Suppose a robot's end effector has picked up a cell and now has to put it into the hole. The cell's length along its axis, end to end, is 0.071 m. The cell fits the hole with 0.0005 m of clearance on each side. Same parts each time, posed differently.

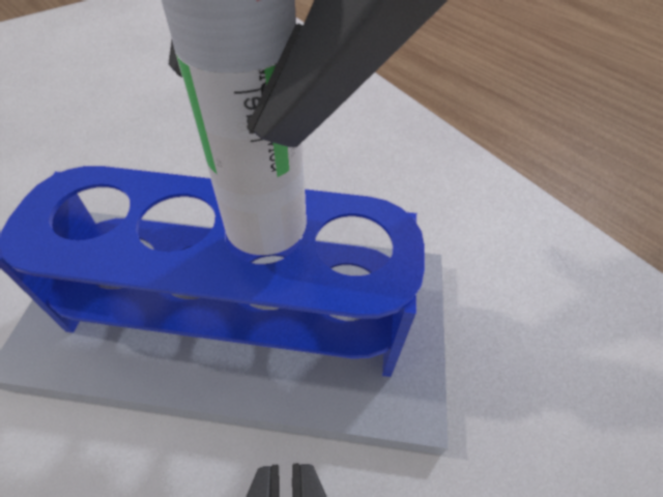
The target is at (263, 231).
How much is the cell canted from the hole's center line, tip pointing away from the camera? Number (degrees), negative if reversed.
-1
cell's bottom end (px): (266, 223)
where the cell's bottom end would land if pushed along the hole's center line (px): (268, 243)
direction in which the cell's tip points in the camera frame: [-0.01, 0.62, 0.79]

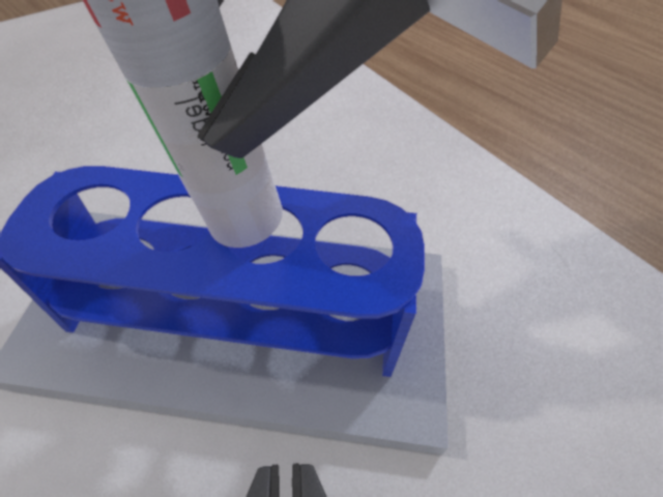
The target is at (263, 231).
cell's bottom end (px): (246, 218)
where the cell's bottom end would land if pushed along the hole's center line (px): (247, 224)
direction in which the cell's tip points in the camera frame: [0.12, 0.59, 0.80]

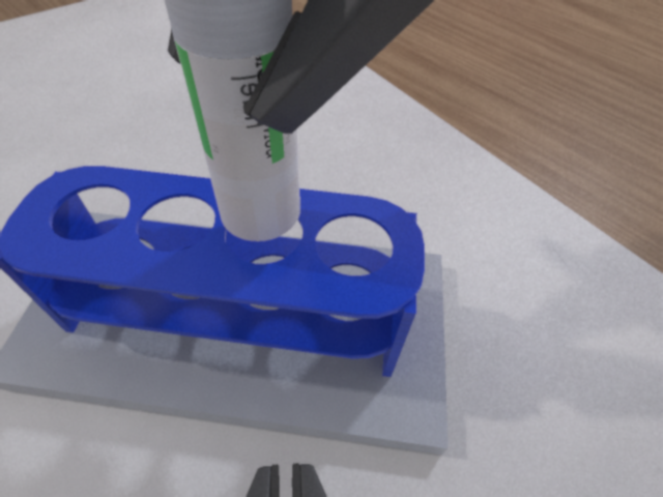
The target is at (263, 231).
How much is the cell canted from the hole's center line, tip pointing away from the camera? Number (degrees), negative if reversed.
0
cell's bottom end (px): (260, 210)
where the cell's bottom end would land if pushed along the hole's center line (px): (263, 231)
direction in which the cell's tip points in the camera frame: [-0.03, 0.61, 0.79]

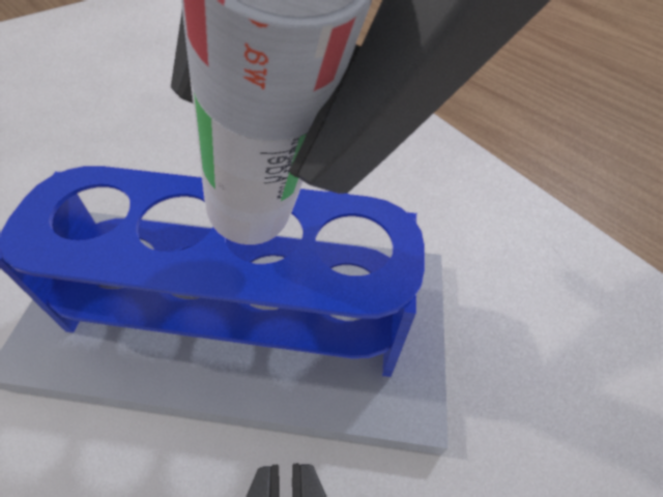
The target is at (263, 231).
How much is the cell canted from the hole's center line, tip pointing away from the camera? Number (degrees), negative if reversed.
+21
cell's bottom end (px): (249, 205)
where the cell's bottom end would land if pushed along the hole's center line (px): (255, 241)
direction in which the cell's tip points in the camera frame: [-0.22, 0.30, 0.93]

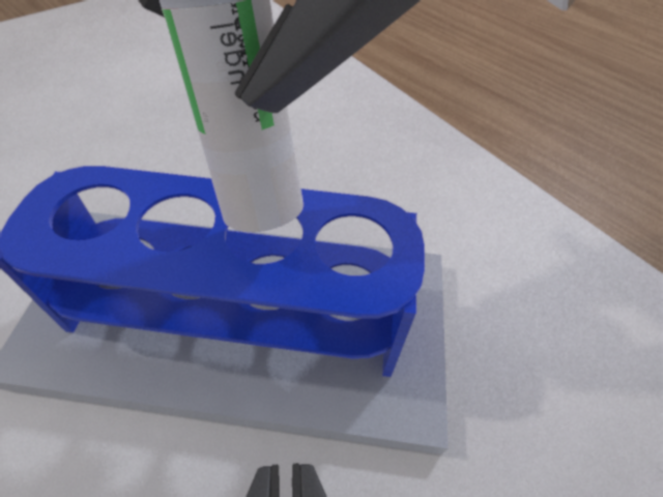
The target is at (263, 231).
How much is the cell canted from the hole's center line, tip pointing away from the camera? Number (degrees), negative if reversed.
-18
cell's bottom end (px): (263, 210)
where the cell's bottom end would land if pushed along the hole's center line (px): (267, 235)
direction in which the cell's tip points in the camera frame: [0.10, 0.81, 0.58]

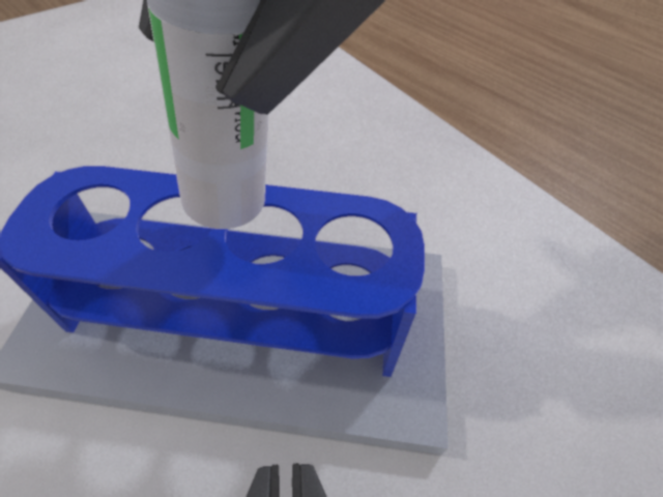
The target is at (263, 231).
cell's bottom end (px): (223, 198)
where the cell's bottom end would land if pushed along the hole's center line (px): (231, 230)
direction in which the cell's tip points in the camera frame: [-0.15, 0.61, 0.78]

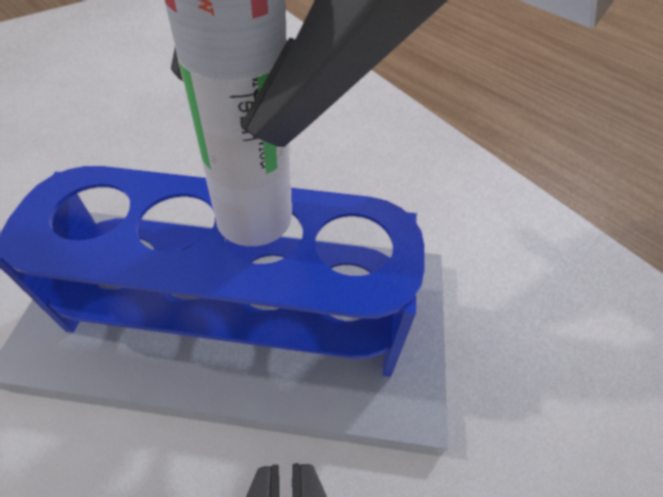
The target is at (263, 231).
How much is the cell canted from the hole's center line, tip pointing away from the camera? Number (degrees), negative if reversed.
-1
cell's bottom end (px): (254, 217)
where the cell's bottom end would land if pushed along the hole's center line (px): (255, 223)
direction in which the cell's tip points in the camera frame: [-0.05, 0.62, 0.78]

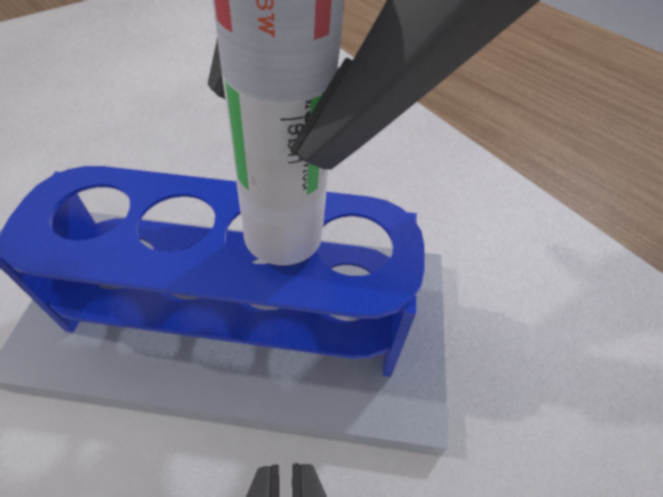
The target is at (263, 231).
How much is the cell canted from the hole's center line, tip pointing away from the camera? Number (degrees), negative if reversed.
0
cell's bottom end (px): (283, 234)
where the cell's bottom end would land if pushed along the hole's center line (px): (284, 242)
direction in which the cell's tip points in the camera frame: [-0.07, 0.61, 0.79]
